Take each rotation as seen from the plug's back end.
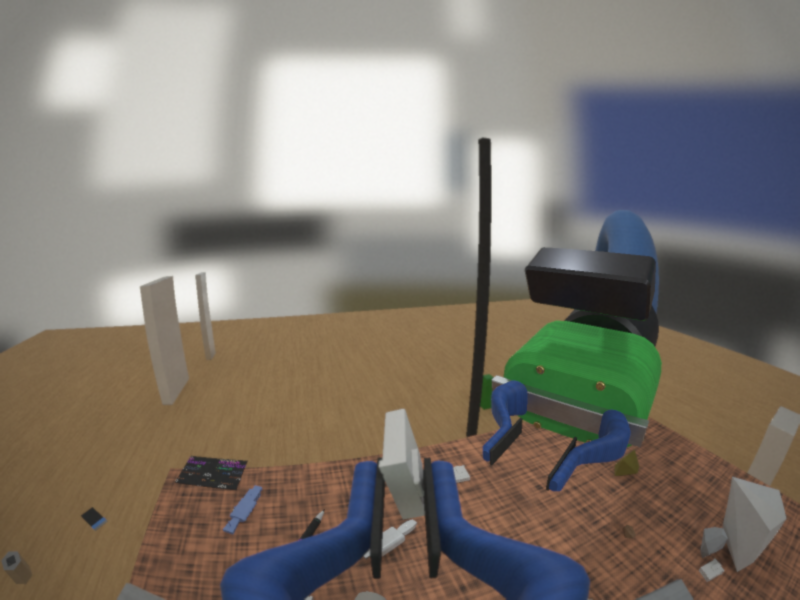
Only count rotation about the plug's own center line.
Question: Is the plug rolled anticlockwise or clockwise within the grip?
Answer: Anticlockwise
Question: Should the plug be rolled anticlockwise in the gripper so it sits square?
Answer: No
